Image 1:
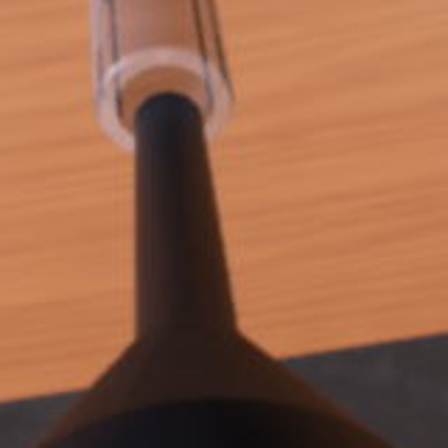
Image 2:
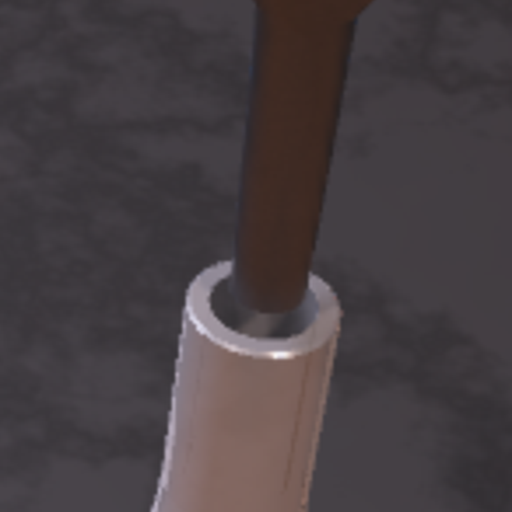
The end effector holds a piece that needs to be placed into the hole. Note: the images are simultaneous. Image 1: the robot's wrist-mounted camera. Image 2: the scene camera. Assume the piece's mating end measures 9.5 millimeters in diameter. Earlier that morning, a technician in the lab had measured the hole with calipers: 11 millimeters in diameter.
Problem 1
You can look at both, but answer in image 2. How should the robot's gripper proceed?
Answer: It's lined up and straight, so guide it straight in.
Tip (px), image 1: [168, 119]
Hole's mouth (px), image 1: [164, 105]
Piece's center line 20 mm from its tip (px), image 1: [178, 243]
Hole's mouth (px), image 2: [264, 304]
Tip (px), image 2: [268, 290]
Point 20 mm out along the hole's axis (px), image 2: [289, 146]
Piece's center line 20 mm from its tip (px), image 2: [290, 127]
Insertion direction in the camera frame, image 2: [0.00, 0.72, 0.69]
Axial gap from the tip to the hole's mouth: 2.2 mm
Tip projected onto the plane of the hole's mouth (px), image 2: [265, 306]
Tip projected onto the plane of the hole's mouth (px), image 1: [166, 107]
